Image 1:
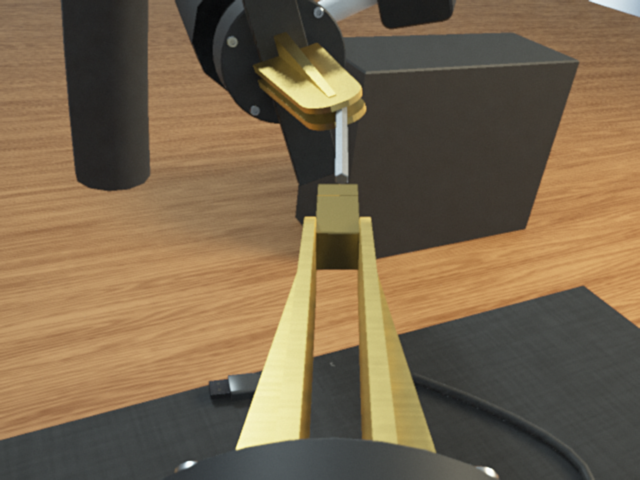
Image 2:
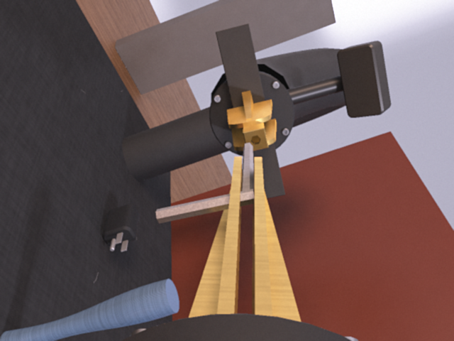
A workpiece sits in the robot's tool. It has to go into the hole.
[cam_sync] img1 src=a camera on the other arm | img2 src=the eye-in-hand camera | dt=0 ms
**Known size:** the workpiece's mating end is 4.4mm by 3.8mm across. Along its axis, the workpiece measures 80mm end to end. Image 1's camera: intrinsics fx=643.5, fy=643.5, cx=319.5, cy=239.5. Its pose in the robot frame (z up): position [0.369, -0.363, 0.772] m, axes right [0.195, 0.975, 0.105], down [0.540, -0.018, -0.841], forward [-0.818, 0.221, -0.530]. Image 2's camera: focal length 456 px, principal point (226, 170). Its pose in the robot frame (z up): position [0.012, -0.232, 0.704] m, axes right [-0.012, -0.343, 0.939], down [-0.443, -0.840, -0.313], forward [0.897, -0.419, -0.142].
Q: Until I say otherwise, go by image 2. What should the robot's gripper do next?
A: Move the workpiece 0.37 cm right. Then guide it straight in.
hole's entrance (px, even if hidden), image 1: (337, 201)
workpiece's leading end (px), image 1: (341, 179)
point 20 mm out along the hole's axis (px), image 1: (338, 168)
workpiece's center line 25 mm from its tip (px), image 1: (341, 144)
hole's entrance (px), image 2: (255, 140)
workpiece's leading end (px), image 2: (248, 146)
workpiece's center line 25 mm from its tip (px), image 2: (247, 158)
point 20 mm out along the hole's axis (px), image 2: (256, 147)
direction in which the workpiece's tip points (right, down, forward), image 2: [0.05, -0.24, 0.97]
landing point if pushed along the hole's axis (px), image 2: (248, 139)
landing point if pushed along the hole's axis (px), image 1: (341, 213)
